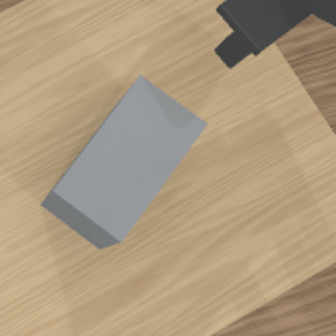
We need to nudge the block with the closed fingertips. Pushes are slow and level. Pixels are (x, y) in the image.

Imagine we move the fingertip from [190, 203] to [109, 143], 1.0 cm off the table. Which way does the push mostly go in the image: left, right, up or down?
left

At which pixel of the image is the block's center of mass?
[118, 166]

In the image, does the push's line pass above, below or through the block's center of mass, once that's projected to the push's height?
Above it

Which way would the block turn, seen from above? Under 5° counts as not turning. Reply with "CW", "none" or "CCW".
CCW
